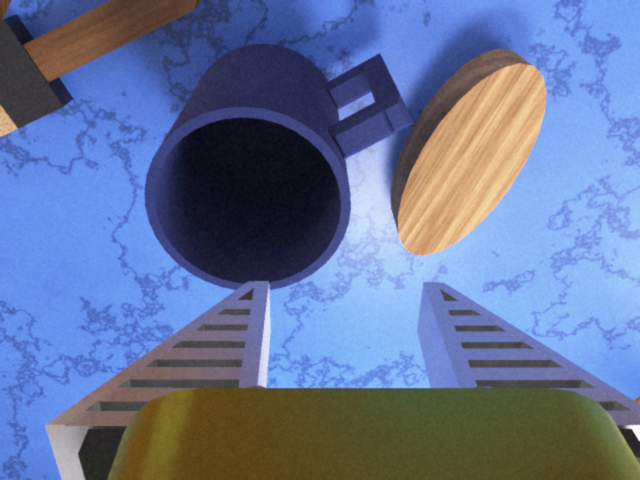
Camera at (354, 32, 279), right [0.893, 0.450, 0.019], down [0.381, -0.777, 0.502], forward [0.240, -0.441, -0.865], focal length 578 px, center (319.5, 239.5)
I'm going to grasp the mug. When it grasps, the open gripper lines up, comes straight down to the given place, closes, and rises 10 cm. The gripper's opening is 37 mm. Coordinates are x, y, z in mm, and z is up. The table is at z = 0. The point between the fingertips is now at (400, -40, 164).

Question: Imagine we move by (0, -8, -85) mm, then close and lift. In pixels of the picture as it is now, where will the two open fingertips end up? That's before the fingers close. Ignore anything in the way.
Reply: (274, 186) and (372, 187)

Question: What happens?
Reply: It's held firmly, and lifts cleanly.

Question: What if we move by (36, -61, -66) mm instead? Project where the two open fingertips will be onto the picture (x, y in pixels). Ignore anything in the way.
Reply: (297, 349) and (388, 349)

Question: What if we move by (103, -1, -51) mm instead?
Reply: (535, 323) and (634, 323)

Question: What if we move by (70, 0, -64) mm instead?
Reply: (452, 269) and (551, 270)

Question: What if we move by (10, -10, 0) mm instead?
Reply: (287, 348) and (431, 348)

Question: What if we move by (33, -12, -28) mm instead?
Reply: (358, 317) and (476, 318)

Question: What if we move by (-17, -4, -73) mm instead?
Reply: (234, 171) and (339, 172)

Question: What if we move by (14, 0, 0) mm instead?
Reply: (321, 326) and (468, 326)
